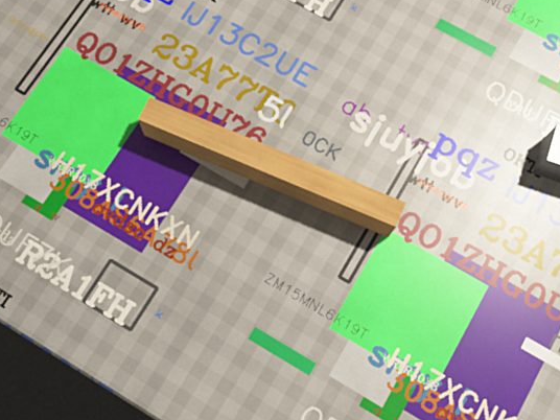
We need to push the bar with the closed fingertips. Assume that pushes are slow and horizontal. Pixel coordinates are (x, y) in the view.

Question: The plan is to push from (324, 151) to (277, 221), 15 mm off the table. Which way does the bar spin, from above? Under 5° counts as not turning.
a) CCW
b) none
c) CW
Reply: c
